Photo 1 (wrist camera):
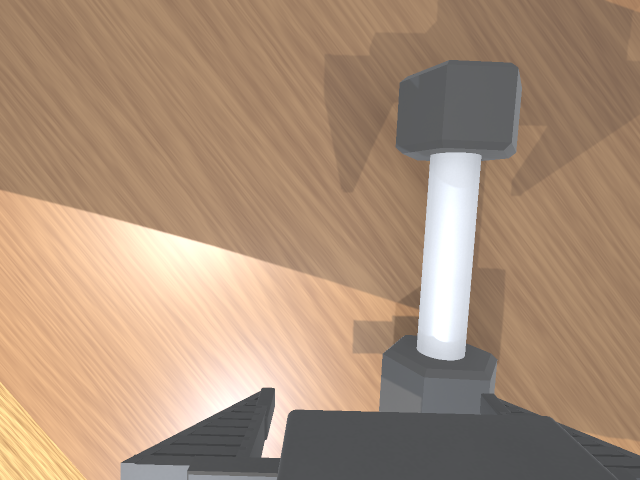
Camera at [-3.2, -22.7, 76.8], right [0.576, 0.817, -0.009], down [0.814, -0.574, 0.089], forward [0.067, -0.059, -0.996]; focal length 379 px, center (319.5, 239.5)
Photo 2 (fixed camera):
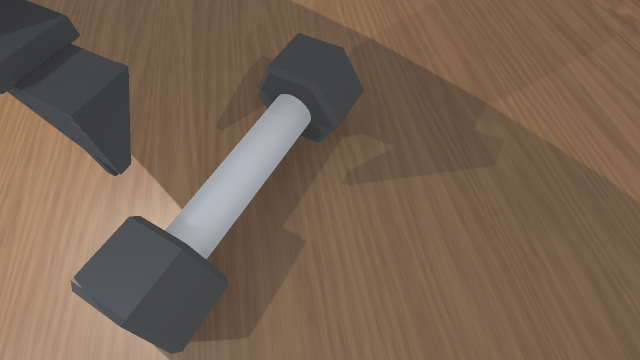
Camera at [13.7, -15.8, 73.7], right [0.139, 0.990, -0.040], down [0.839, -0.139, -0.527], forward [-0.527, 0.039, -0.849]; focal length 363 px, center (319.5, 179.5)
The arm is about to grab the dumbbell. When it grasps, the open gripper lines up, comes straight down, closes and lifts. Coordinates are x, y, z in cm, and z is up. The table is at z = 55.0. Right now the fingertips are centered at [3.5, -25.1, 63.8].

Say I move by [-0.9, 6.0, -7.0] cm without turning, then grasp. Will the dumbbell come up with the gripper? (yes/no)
yes

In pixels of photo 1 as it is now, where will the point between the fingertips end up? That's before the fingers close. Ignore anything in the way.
[442, 257]

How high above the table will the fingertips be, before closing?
1.8 cm

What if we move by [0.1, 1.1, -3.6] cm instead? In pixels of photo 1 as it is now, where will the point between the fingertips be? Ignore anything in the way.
[387, 348]
